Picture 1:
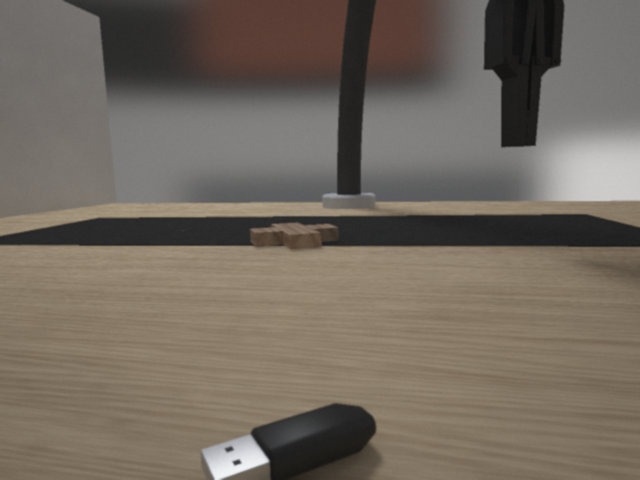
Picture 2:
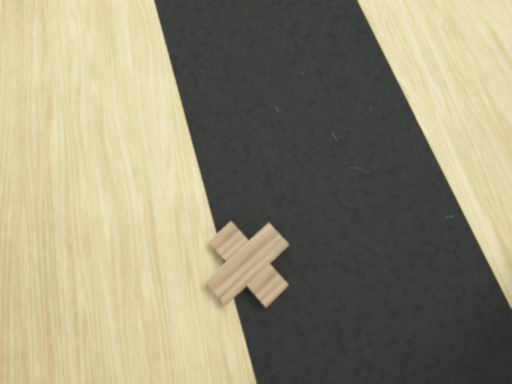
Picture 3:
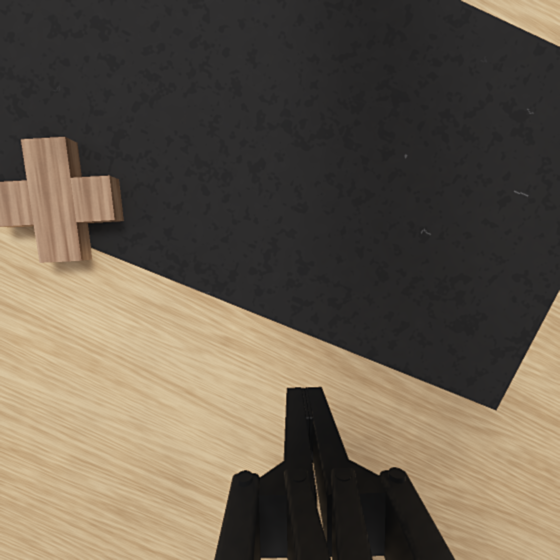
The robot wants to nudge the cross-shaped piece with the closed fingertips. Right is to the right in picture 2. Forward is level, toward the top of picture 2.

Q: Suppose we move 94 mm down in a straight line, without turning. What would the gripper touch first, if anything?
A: The table
